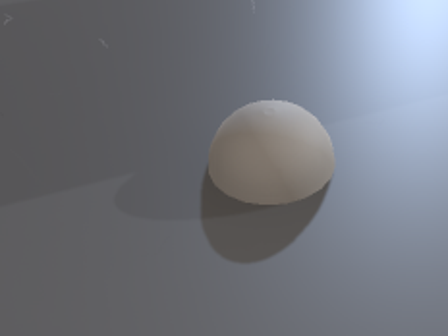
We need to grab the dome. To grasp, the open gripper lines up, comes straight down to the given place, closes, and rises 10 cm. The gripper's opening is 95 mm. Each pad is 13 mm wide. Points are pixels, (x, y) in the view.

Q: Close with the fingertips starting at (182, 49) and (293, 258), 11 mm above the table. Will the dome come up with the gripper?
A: No
